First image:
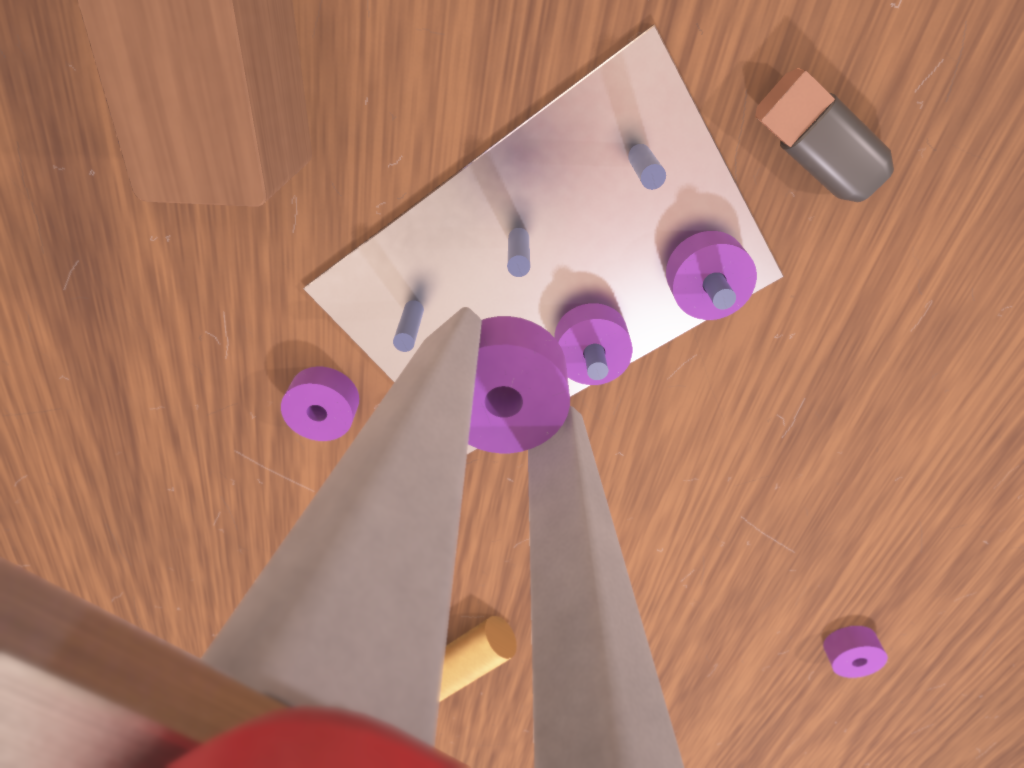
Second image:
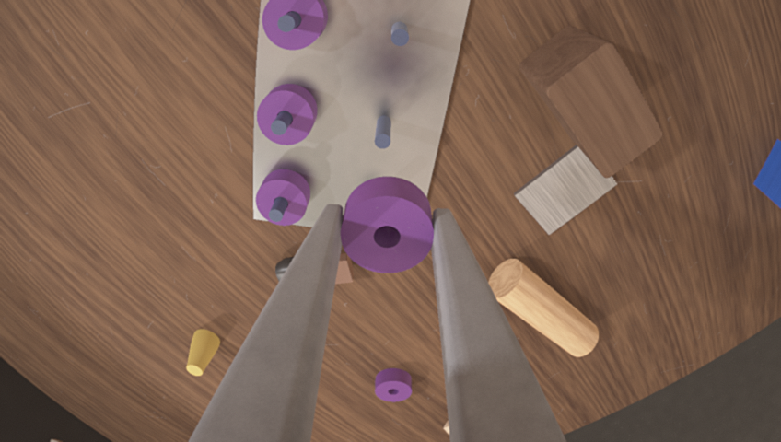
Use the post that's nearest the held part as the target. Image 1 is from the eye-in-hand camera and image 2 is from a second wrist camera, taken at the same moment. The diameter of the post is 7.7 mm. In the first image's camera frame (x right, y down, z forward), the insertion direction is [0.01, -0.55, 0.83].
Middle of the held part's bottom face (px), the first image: (504, 370)
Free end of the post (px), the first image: (518, 266)
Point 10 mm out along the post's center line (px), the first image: (518, 278)
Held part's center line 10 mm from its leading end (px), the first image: (504, 393)
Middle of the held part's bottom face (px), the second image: (387, 214)
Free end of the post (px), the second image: (382, 141)
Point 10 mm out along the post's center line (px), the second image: (382, 149)
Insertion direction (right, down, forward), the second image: [0.01, -0.55, 0.83]
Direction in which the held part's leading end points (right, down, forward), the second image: [0.01, -0.55, 0.83]
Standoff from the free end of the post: 67.3 mm
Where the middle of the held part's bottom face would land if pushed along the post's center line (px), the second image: (390, 139)
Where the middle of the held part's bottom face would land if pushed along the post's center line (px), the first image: (508, 261)
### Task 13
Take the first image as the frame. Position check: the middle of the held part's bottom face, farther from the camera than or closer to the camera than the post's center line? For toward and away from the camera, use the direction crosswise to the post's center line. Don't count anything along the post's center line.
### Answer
Closer
